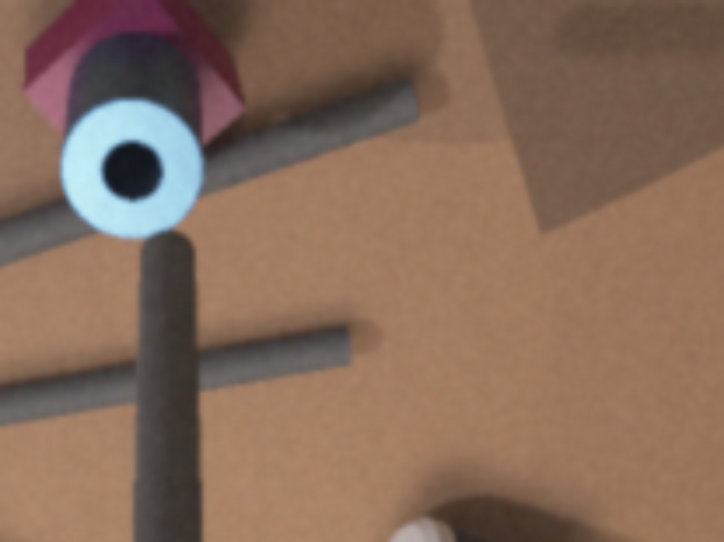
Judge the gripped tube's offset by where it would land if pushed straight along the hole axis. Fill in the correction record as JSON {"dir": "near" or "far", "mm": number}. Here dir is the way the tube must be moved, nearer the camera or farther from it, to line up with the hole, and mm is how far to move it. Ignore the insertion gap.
{"dir": "far", "mm": 2}
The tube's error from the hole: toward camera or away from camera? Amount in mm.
Toward camera, 2 mm.
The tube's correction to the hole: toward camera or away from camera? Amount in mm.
Away from camera, 2 mm.
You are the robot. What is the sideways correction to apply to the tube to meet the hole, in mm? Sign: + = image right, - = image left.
-5 mm
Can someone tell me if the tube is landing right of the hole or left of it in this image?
It's landing right of it.
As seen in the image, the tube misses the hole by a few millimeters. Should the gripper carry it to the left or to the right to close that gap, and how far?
To the left, 5 mm
